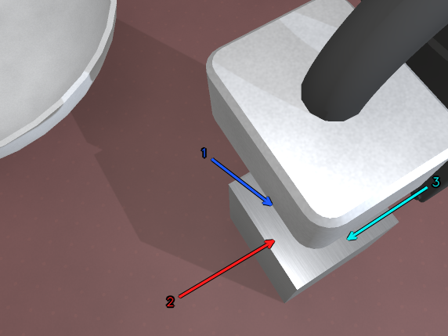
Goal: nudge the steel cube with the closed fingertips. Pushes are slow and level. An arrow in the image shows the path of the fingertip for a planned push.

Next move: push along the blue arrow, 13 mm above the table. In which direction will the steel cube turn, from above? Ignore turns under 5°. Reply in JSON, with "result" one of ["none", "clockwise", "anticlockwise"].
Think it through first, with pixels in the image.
The push goes from (212, 159) to (270, 204).
In the image, it goes mostly right.
The center of mass is at (304, 219). Projected to the push's height, it's at (300, 226).
The push's line passes through the center of mass.
Pushing right, through the center of mass, slides it with almost no turn.
Answer: {"result": "none"}
